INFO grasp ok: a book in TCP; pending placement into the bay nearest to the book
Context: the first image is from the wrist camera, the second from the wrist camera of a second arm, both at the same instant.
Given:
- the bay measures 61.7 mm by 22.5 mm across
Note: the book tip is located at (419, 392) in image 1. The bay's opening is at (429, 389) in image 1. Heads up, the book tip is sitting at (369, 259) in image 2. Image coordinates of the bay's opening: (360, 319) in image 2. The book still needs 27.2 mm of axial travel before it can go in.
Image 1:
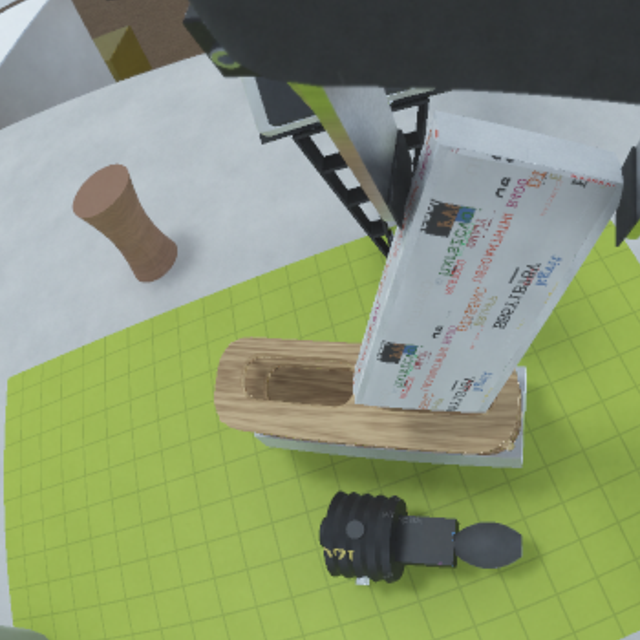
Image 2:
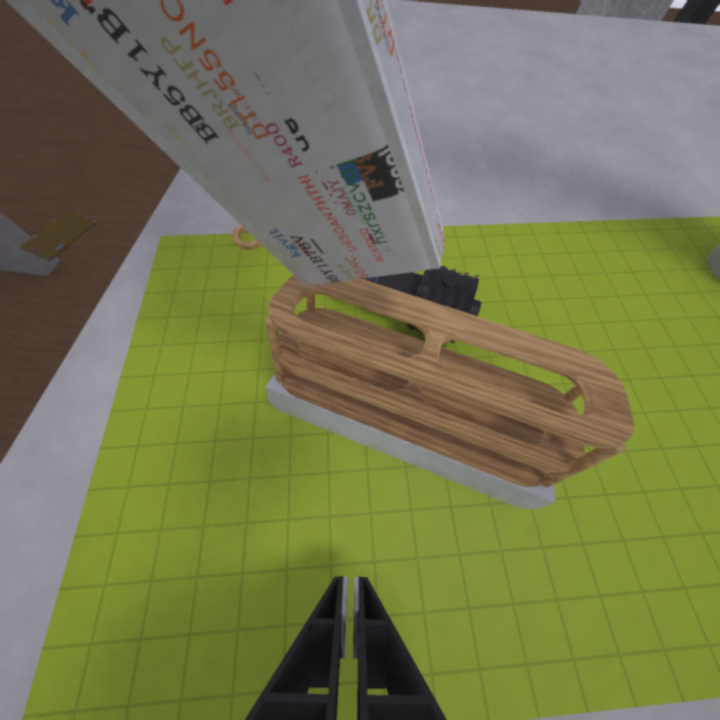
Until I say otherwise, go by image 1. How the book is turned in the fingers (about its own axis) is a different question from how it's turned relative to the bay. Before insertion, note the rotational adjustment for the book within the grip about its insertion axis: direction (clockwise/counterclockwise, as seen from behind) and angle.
Clockwise, 13°
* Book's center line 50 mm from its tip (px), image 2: (290, 133)
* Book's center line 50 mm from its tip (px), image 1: (452, 320)
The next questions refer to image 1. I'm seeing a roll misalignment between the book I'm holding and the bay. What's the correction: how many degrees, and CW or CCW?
8° CW
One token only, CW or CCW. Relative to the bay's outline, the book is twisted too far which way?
CCW
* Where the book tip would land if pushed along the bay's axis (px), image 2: (361, 311)
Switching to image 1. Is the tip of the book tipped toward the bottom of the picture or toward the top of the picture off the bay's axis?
Down
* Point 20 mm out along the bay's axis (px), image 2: (365, 282)
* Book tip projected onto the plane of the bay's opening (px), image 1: (431, 399)
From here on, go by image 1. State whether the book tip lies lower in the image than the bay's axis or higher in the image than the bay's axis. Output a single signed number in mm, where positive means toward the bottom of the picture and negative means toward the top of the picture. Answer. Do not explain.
5
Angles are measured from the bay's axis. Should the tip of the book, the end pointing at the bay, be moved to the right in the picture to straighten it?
Yes
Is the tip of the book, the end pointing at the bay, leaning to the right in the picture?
No
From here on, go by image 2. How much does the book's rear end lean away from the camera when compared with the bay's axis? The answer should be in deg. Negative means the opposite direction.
-22
